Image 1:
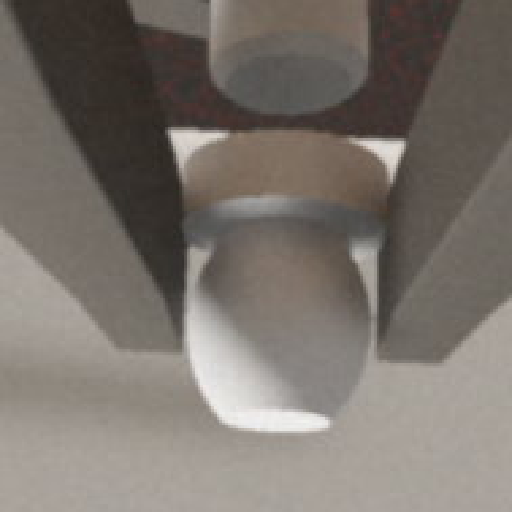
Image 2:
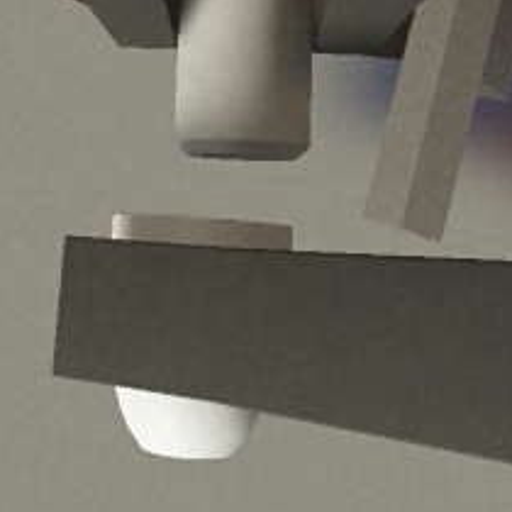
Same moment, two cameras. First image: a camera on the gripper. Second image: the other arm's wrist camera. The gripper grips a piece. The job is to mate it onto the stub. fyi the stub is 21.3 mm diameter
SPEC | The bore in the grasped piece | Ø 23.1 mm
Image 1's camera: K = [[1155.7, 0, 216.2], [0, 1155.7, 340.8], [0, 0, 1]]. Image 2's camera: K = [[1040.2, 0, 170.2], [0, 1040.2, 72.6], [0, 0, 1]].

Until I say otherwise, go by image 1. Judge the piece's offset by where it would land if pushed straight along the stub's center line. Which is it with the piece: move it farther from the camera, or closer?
Move it closer to the camera, 6.0 mm.
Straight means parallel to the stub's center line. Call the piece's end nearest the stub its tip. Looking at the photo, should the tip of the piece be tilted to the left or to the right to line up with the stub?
To the left.
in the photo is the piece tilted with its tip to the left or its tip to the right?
right
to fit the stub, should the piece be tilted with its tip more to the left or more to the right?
left
